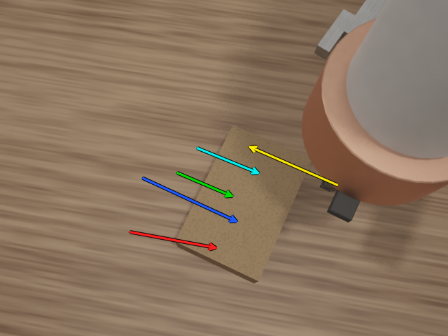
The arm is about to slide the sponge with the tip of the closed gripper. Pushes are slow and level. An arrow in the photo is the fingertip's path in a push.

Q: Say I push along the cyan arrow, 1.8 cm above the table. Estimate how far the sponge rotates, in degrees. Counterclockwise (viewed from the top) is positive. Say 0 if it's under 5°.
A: -26
